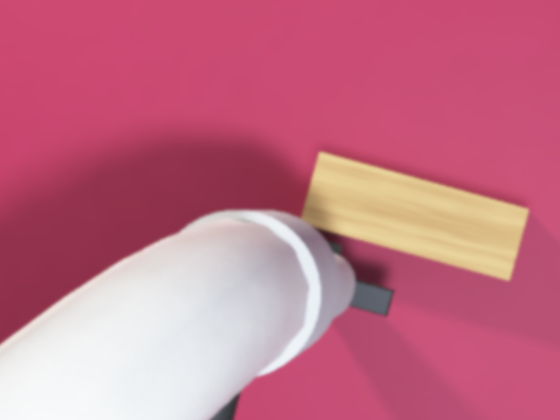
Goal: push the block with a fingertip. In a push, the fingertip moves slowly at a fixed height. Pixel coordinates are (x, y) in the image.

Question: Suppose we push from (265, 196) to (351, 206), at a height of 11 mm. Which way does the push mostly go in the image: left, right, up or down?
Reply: right

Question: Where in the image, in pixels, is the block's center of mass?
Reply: (416, 216)

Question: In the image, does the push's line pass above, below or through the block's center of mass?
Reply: Through it

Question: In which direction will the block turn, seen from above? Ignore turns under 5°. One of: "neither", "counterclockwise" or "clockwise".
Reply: neither
